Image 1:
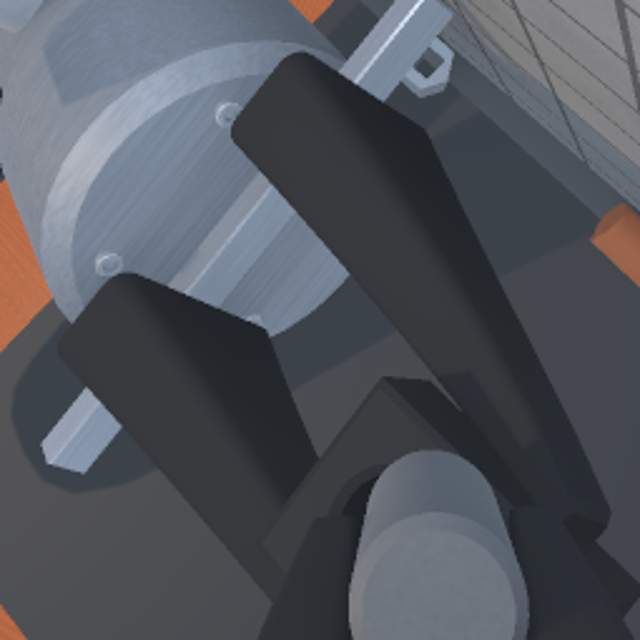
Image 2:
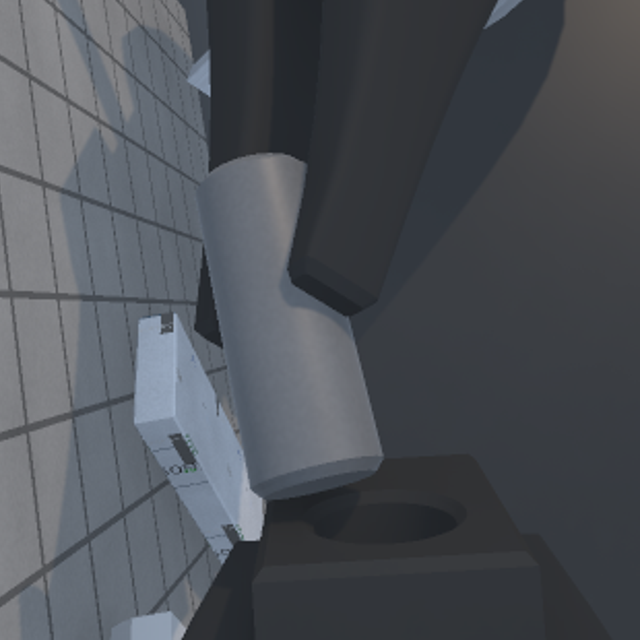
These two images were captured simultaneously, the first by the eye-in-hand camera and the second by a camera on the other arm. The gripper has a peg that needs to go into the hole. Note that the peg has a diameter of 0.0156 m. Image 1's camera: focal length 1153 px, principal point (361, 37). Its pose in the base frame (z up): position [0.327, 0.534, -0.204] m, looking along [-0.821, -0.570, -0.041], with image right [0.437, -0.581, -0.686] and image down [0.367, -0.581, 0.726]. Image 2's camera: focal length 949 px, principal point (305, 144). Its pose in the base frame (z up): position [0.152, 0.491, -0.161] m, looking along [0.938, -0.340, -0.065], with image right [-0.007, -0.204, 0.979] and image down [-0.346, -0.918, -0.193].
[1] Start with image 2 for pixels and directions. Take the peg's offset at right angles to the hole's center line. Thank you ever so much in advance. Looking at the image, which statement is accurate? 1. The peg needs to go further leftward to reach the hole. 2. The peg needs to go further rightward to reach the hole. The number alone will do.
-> 2

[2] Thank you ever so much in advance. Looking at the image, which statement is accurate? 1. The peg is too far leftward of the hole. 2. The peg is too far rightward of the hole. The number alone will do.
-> 1

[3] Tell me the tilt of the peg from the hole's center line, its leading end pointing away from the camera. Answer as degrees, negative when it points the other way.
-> -22

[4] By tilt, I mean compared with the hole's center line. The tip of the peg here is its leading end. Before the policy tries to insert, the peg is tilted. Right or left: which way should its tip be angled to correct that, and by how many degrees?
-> Left, 10 degrees

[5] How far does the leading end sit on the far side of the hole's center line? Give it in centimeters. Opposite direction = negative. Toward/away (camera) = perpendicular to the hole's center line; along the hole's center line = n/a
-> 0.3

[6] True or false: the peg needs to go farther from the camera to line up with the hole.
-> False
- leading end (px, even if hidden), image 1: (432, 517)
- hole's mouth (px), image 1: (390, 542)
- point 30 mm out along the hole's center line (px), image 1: (266, 569)
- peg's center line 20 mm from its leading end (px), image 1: (435, 557)
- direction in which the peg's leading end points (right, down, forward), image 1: [0.05, 0.20, 0.98]
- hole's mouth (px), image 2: (384, 514)
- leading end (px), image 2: (319, 485)
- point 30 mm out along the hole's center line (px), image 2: (365, 241)
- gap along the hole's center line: 0.3 cm
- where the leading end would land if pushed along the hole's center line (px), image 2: (321, 510)
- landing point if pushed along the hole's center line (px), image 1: (441, 515)

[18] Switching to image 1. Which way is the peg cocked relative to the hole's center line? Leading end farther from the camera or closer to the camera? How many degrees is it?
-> 21° farther

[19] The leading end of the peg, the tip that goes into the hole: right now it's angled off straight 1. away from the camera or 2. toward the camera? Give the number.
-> 1

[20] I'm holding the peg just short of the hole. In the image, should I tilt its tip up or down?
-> Down

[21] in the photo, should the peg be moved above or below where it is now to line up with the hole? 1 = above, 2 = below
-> 2

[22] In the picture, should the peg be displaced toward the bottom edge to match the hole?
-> Yes
